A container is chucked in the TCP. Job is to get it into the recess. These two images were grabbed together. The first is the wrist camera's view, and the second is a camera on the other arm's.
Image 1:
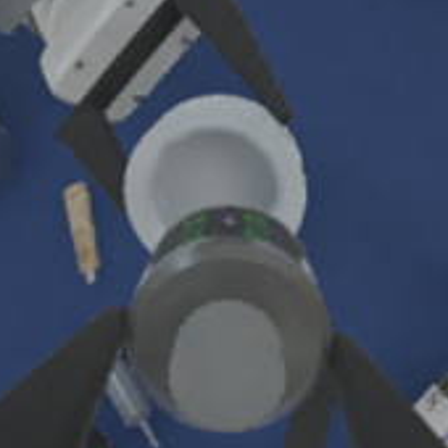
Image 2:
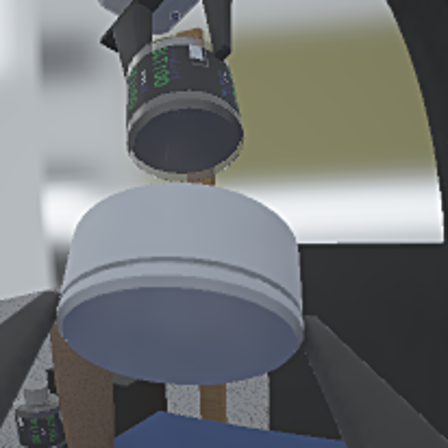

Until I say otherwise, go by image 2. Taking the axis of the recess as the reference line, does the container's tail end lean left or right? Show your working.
Leading end at (186, 147)
50 mm back along its center line: (176, 56)
If it were straight, that would be at (192, 58)
The difference has a component of 15.5 px left
At about 2.59 px/mm, that's 15.5 / 2.59 = 6.0 mm
Its tail end leans asin(6.0 / 50) = 7° that way, so its leading end points right
Final answer: left
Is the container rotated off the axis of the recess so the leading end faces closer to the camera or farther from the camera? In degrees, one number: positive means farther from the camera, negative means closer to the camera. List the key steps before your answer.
Leading end at (186, 147)
50 mm back along its center line: (176, 56)
If it were straight, that would be at (192, 58)
The difference has a component of 1.7 px closer to the camera
At about 2.08 px/mm, that's 1.7 / 2.08 = 0.8 mm
Its tail end leans asin(0.8 / 50) = 1° that way, so its leading end points farther from the camera
Final answer: 1
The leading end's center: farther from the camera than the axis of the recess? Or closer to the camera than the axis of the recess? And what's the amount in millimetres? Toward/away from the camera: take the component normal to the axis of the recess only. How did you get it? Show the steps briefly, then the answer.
Image 2: leading end at (186, 147), recess at (184, 256)
Image 1: leading end at (229, 279), recess at (213, 196)
Let g be the gap along the axis, d the offset away from image 2's camera, and s the offset to the right in image 2
s ≈ -1.8 mm
In image 2 it looks 34.7 mm out along the axis: 0.83 g - 0.55 d = 34.7
In image 1 it looks 9.8 mm across the axis (right is positive): 0.9 d - 0.44 s = 9.8
Solving: g = 48.4 mm, d = 10.0 mm
Final answer: 10.0 mm farther
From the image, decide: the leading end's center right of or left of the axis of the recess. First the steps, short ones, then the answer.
Leading end at (186, 147), recess at (184, 256)
Gap along the axis ≈ 48.2 mm
Pushed straight in, it lands at (176, 277)
Its miss has a component of 6.9 px left
Scale that way ≈ 3.91 px/mm
Offset = 6.9 / 3.91 = 1.8 mm
Final answer: left
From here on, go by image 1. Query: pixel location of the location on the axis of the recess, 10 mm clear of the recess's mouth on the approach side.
(210, 206)
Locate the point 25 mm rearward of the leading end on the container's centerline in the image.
(228, 320)
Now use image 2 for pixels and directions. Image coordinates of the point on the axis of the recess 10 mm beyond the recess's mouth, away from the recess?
(187, 224)
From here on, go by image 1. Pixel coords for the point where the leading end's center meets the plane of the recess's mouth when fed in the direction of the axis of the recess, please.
(241, 214)
